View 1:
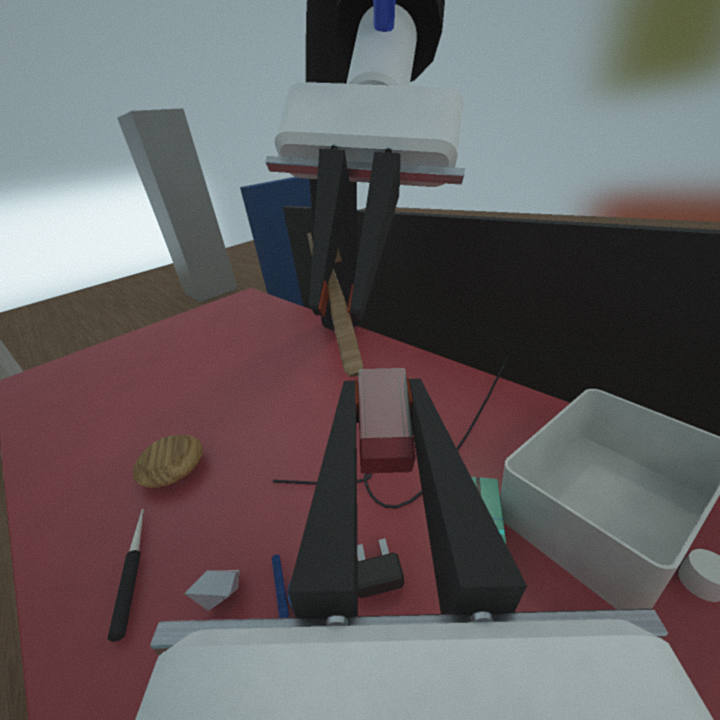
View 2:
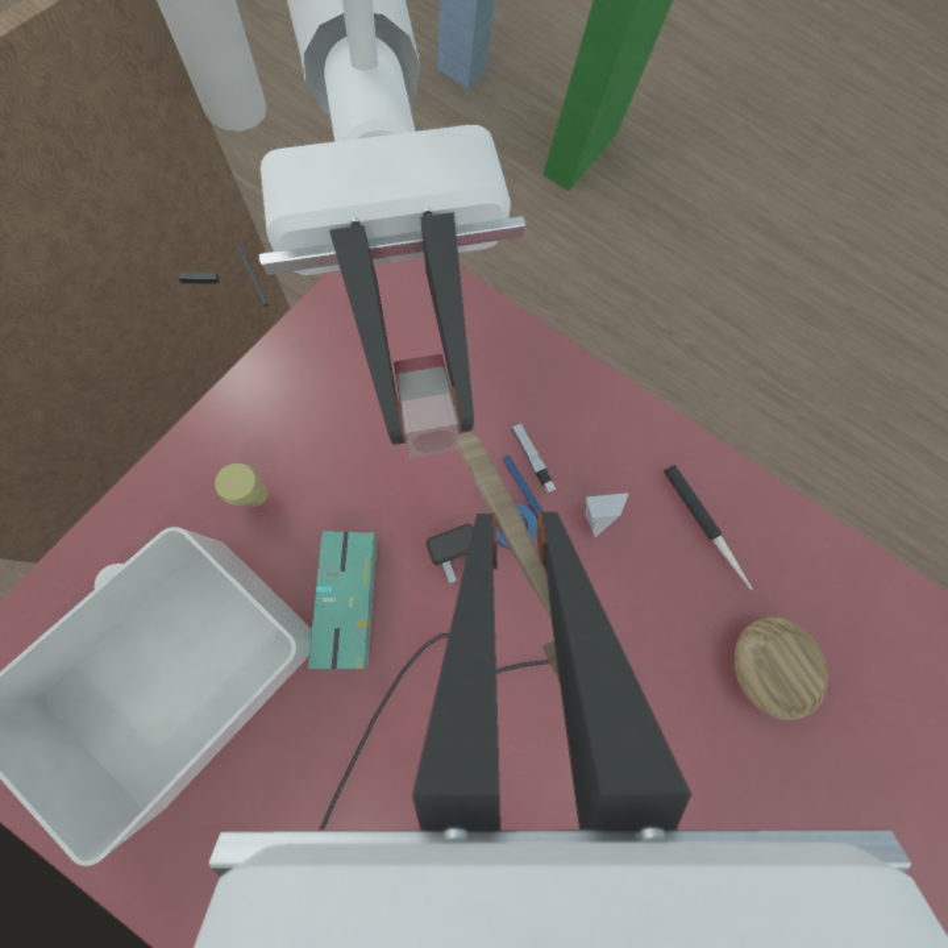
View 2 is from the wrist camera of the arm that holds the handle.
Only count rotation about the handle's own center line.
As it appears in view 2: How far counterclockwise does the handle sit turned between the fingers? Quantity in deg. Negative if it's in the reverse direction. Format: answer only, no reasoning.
-9.2
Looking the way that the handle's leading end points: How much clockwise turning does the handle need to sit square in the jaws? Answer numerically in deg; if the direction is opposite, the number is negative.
-9.2
